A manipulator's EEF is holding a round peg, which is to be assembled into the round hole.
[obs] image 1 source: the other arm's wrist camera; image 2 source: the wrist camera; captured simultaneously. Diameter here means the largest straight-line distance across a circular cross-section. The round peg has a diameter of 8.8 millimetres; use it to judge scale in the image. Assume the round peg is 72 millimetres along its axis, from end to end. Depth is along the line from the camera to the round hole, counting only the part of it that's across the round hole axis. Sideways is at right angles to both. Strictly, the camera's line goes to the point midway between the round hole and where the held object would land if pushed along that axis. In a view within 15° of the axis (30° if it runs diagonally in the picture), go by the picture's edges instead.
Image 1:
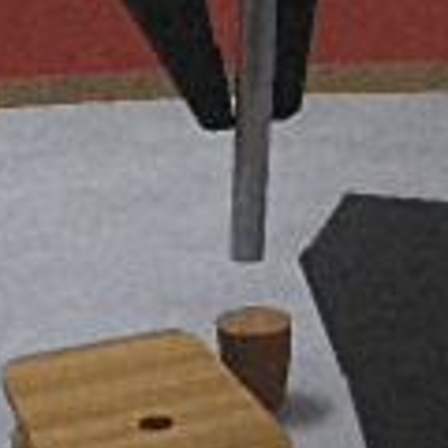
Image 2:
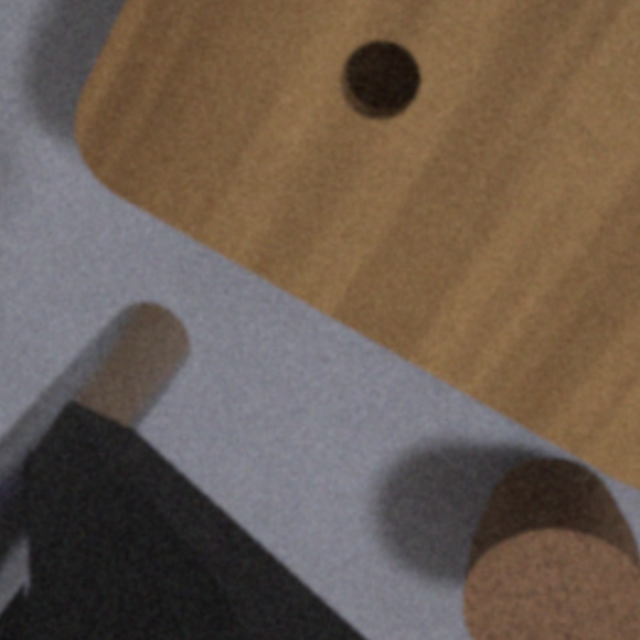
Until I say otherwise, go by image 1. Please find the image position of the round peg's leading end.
[246, 257]
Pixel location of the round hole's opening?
[155, 423]
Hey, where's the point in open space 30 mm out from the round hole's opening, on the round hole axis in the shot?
[147, 317]
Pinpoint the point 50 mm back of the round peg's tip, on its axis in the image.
[255, 58]
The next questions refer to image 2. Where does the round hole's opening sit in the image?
[380, 80]
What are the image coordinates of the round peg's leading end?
[148, 343]
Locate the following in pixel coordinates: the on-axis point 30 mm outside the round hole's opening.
[354, 135]
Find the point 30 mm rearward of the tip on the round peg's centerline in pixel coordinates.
[30, 482]
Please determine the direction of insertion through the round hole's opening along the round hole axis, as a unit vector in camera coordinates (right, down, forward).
[0.28, -0.37, 0.89]
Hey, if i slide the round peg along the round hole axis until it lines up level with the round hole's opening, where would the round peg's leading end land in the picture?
[229, 221]
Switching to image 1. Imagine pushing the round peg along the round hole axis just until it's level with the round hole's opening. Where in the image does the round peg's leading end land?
[253, 416]
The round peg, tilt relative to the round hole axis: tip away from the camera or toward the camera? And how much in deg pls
Away, 2°
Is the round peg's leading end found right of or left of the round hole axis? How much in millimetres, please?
Right, 25.6 mm
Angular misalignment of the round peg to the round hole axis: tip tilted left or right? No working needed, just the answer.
Left
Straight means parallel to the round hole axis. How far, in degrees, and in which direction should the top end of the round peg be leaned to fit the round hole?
5° to the left
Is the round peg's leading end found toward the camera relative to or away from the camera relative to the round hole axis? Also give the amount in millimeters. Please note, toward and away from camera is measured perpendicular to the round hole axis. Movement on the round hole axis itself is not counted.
Away, 0.4 mm
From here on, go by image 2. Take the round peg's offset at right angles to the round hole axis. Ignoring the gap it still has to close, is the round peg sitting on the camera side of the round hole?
No
